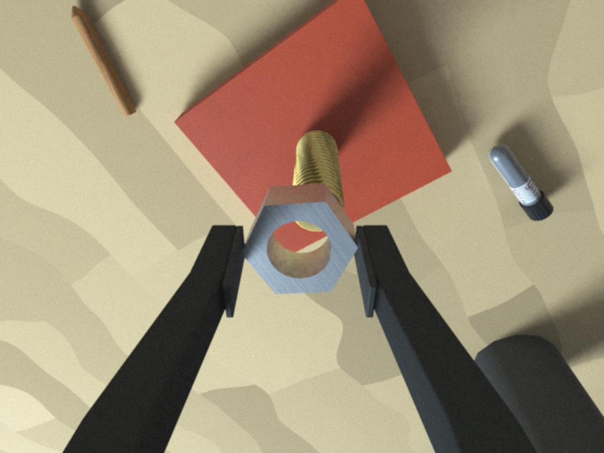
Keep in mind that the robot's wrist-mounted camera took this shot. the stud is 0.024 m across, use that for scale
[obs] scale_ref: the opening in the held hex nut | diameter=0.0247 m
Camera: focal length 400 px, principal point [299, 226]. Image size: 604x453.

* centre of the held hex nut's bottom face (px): [301, 227]
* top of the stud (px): [317, 210]
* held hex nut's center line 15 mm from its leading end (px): [299, 244]
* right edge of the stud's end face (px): [342, 211]
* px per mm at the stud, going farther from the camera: 1.9
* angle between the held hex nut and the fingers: 7 degrees
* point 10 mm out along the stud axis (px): [317, 223]
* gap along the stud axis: 8.5 mm
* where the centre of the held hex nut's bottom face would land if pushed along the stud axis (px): [301, 216]
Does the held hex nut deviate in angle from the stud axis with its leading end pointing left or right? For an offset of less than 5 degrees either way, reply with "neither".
neither
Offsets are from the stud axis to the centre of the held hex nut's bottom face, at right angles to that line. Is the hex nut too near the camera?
No
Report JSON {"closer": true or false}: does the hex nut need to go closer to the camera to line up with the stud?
{"closer": true}
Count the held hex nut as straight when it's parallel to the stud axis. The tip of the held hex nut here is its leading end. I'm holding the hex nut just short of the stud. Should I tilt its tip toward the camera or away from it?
Toward the camera.
